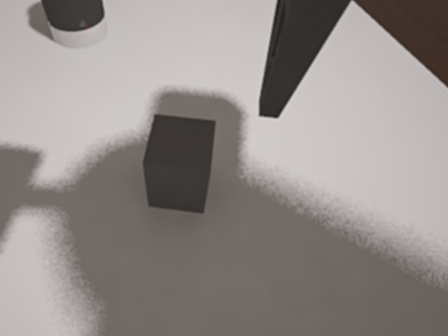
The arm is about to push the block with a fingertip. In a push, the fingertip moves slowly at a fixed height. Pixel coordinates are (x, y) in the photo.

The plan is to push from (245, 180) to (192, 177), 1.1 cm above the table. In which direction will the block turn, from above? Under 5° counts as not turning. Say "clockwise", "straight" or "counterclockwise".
straight

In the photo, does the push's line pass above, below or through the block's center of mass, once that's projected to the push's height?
Through it

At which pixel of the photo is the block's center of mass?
(180, 166)

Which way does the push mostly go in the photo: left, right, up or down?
left
